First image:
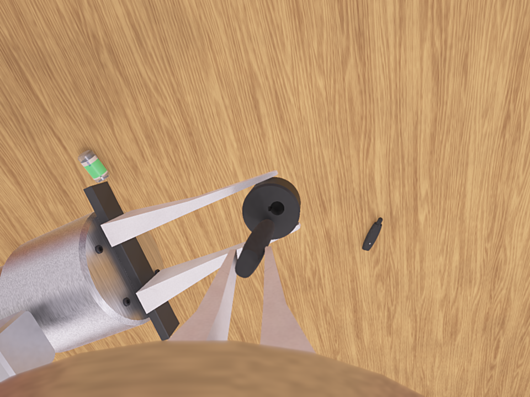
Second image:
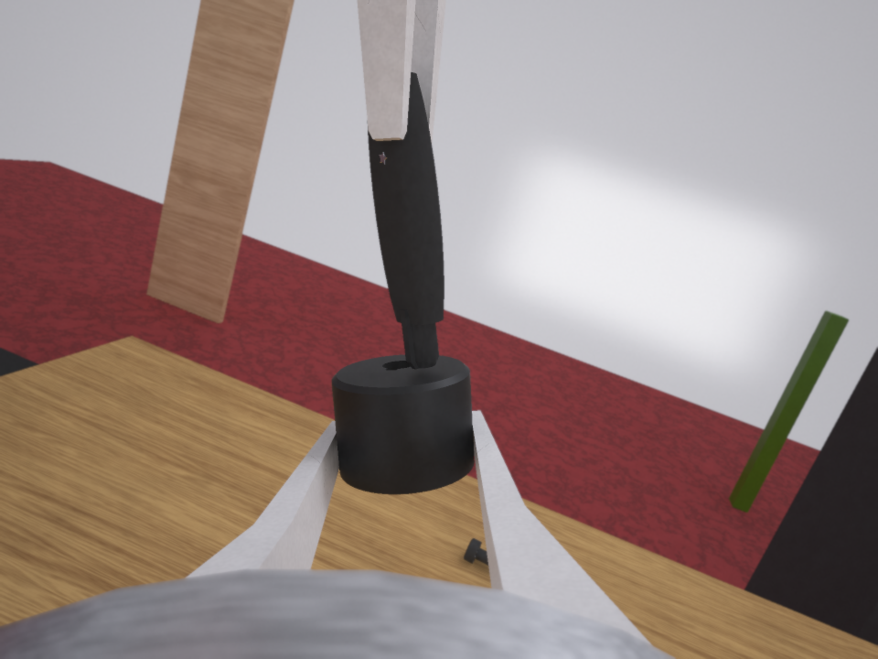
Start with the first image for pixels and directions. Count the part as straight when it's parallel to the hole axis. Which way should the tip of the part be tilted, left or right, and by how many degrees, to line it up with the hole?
Left, 3 degrees

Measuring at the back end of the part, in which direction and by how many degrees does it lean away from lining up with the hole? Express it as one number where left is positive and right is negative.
+3°

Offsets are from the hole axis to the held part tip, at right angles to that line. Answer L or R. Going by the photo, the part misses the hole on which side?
L

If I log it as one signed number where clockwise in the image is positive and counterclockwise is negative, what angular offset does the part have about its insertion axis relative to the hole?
29°

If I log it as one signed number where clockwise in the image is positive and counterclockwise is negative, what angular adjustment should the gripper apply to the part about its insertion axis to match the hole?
-29°

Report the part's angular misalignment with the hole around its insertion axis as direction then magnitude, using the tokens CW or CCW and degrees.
CW 29

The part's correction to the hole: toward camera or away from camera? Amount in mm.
Toward camera, 10 mm.

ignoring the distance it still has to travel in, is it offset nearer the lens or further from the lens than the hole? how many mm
further from the lens, 10 mm

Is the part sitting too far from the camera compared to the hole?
Yes
